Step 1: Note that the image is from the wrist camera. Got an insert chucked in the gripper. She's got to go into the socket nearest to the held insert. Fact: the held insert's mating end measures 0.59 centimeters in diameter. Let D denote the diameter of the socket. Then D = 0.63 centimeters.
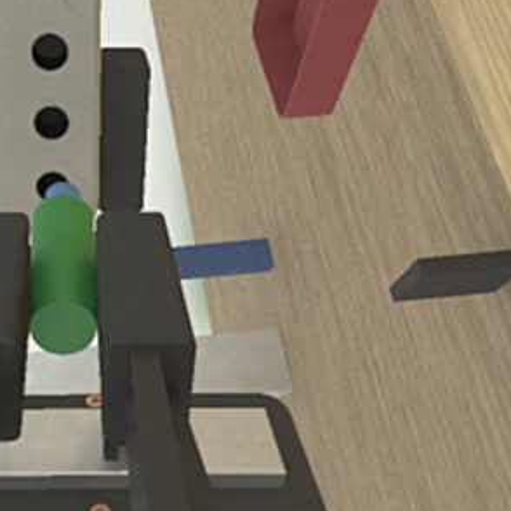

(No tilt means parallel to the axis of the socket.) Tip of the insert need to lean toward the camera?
No

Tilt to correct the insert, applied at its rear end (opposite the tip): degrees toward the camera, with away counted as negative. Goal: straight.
2°

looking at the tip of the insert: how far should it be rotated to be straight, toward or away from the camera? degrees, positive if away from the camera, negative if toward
+2°

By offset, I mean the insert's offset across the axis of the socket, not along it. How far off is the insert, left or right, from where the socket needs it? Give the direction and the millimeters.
1.9 mm right

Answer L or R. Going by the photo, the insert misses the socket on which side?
R

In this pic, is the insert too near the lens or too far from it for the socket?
Too near

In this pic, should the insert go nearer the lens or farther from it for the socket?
Farther
